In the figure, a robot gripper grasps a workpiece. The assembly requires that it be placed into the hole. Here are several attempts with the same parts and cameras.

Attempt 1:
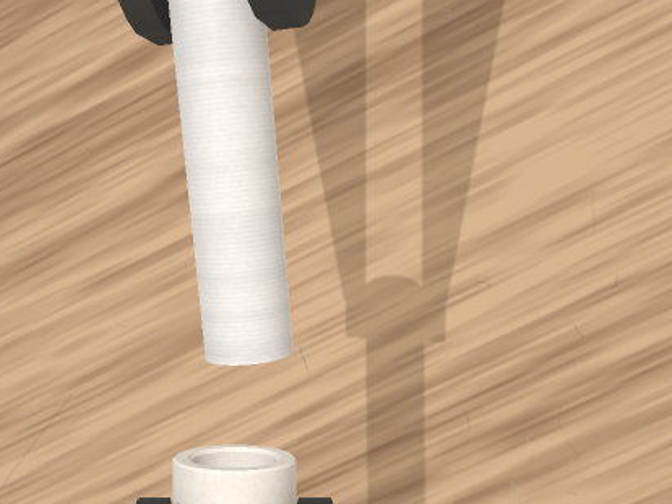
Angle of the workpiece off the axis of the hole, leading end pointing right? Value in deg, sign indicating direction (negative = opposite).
5
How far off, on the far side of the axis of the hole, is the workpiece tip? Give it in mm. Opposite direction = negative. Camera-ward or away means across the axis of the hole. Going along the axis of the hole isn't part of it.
-4.8
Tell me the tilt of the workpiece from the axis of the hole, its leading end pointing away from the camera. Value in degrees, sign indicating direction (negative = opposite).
6
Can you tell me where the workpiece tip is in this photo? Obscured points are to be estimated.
[249, 354]

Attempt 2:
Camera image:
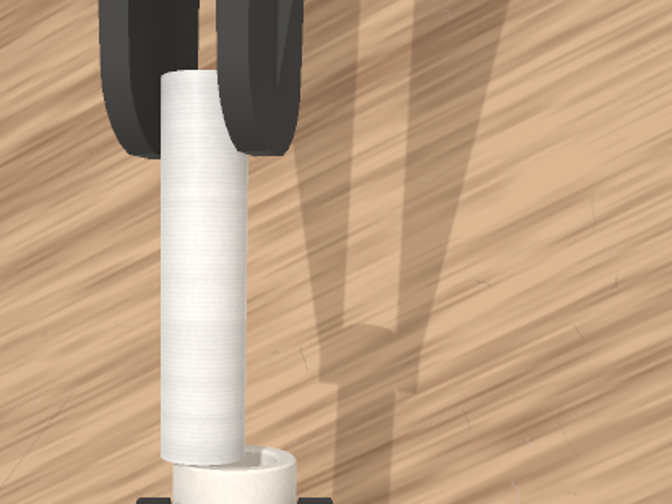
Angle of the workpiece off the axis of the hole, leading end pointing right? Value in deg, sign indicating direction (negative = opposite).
-1
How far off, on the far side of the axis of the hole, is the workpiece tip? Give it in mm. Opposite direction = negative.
-0.1
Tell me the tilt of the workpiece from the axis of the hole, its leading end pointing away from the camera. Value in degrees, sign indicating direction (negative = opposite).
0
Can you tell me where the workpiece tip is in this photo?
[202, 455]

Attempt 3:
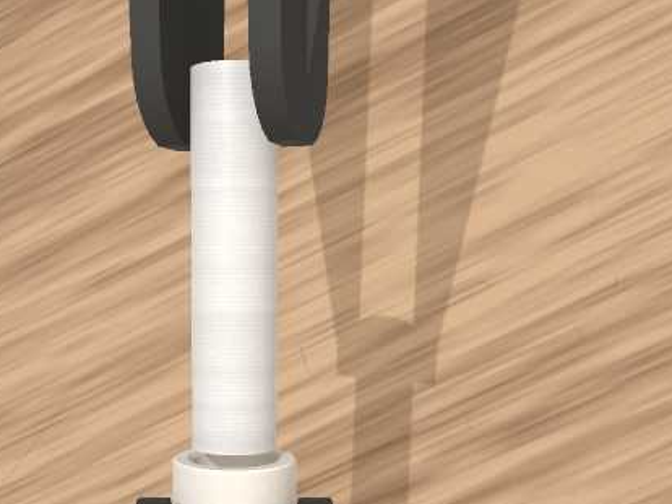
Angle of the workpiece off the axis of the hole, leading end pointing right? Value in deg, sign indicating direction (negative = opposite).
0
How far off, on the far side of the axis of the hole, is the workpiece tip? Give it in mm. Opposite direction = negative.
-0.1
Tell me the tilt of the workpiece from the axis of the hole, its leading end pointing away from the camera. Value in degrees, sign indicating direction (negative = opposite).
0
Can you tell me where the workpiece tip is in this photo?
[234, 446]

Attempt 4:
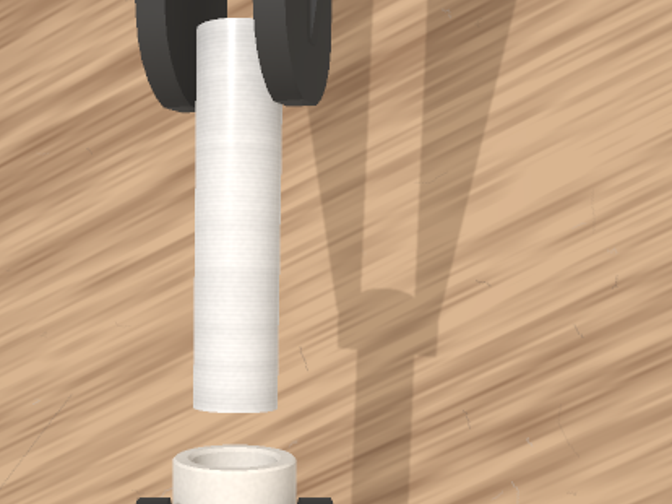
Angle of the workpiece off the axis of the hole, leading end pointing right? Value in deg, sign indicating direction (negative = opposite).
-1
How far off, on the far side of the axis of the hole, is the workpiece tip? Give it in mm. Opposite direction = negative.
0.0
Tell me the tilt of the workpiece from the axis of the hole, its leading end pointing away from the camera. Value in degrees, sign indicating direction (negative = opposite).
-2
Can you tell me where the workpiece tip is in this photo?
[235, 407]

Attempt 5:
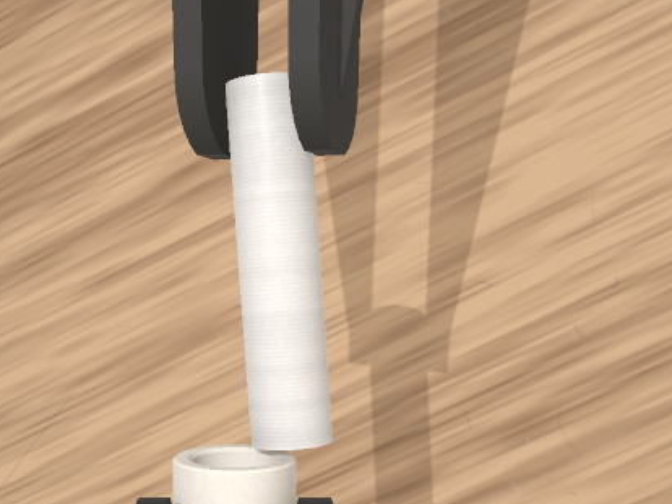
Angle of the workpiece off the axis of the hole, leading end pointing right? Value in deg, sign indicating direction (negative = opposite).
4
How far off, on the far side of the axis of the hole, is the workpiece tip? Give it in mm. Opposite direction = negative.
5.4
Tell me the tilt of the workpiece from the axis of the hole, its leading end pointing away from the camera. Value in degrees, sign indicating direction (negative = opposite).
-2
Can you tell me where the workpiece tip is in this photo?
[292, 442]

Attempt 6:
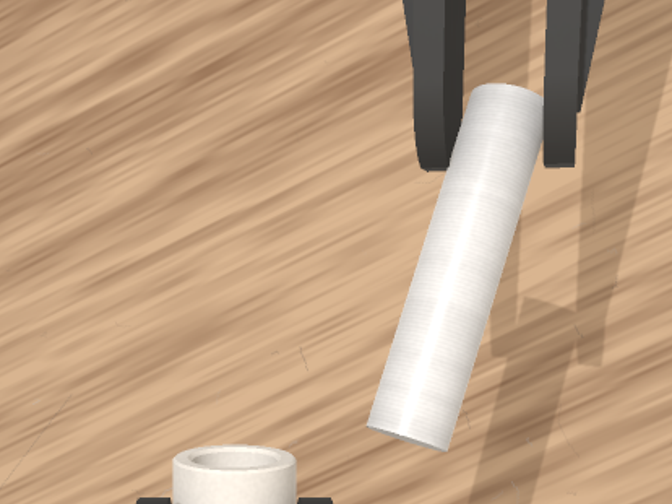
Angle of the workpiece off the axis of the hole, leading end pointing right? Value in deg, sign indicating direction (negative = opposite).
-17
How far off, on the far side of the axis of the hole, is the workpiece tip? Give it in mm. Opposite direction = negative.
3.3
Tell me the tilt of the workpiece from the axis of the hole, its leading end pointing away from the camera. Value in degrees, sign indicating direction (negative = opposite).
-13
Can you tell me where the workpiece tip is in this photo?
[406, 439]

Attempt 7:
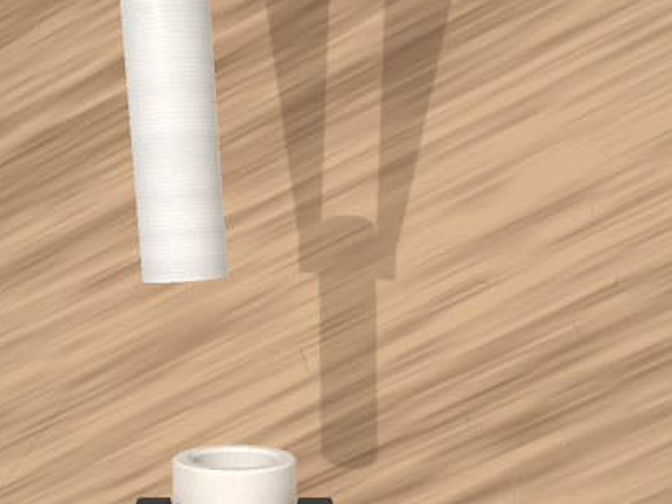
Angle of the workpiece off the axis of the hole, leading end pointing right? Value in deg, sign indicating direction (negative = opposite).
4
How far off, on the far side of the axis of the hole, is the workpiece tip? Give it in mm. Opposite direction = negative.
1.2
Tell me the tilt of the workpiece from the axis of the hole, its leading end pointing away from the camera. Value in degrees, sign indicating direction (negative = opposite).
2
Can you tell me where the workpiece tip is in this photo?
[185, 278]

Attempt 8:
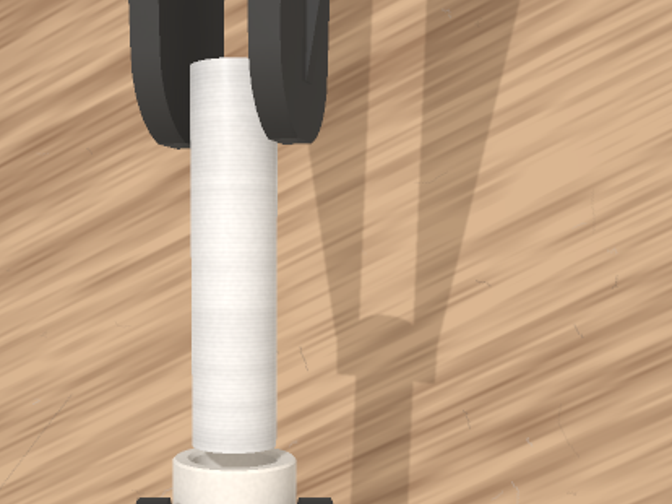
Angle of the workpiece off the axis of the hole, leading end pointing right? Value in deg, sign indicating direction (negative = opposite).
0
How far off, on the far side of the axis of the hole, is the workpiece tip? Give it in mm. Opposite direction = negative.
0.0
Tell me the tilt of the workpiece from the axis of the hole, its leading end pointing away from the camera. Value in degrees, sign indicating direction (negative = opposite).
0
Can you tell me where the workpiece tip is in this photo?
[234, 444]
